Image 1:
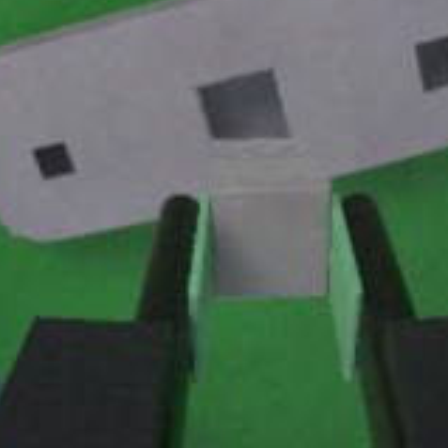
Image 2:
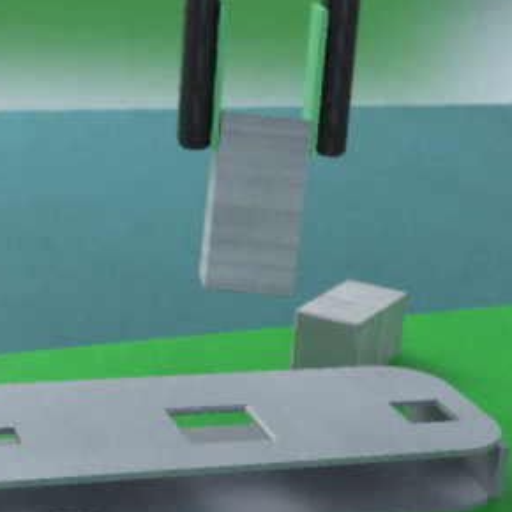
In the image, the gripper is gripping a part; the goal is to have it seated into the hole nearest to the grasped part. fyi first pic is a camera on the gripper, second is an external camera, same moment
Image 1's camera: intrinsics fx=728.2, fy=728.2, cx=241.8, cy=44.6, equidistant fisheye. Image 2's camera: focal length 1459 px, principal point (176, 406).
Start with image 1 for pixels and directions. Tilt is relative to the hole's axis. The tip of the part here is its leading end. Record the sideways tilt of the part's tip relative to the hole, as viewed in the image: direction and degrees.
Left, 2°

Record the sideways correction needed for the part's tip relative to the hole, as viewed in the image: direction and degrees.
Right, 2°

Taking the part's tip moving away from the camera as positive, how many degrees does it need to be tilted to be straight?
-10°

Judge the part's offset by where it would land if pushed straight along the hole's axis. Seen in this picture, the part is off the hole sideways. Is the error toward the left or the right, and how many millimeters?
Toward the right, 3.1 mm

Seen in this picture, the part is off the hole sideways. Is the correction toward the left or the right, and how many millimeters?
Toward the left, 3.1 mm

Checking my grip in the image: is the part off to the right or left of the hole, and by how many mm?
Right, 3.1 mm

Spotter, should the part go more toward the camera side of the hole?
Yes

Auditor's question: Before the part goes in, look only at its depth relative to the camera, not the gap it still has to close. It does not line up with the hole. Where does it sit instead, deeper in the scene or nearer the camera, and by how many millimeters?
Deeper in the scene, 2.7 mm

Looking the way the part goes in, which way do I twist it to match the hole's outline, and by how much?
Counterclockwise, 15°
